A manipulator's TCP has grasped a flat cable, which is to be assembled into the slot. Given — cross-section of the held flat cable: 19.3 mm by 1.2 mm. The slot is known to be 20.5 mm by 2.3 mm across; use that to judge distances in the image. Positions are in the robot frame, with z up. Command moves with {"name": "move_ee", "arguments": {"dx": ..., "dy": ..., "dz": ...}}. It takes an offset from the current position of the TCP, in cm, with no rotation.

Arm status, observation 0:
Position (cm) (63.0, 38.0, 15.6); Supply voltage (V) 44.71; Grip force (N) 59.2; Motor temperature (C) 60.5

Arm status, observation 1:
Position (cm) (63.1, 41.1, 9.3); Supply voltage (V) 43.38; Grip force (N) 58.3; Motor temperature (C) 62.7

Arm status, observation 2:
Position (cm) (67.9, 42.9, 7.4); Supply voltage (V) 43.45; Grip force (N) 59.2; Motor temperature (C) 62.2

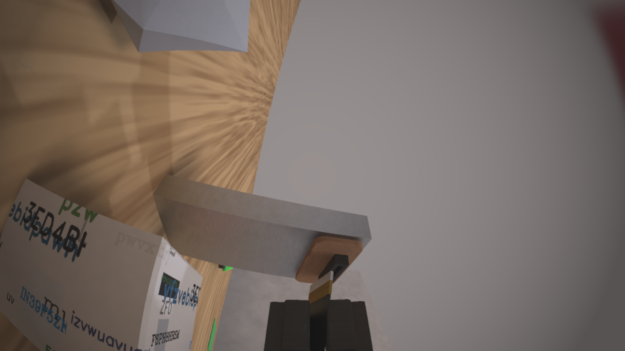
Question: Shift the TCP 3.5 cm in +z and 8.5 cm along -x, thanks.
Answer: {"name": "move_ee", "arguments": {"dx": -8.5, "dy": 0.0, "dz": 3.5}}
